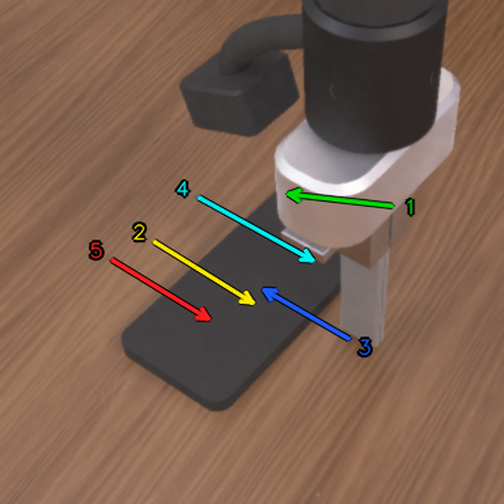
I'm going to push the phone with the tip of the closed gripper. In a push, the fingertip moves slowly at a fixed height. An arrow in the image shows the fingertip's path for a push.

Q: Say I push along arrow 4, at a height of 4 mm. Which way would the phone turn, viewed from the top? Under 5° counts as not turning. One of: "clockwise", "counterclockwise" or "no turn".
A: clockwise
